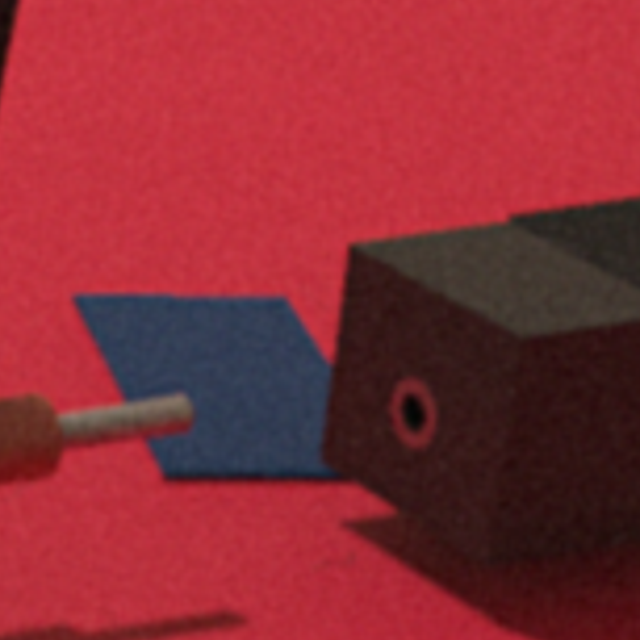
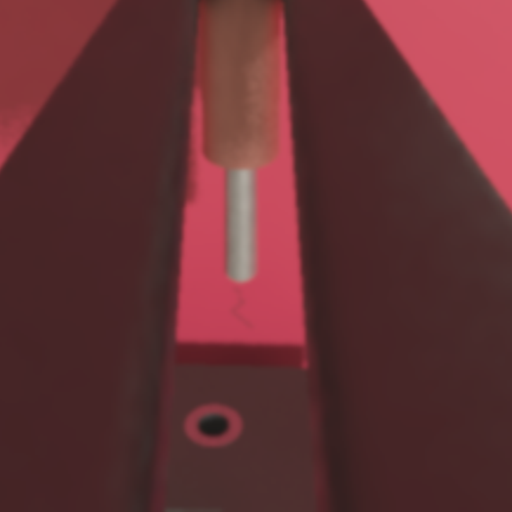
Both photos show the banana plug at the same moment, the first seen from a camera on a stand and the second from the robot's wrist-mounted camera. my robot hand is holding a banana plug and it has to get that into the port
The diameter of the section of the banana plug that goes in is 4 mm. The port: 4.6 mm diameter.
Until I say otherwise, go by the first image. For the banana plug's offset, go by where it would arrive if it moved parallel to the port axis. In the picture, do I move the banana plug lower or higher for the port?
Move it lower in the picture.
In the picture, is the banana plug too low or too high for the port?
It's too high in the picture.
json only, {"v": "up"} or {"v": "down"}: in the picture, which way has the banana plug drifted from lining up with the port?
{"v": "up"}
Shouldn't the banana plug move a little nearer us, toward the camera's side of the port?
Yes
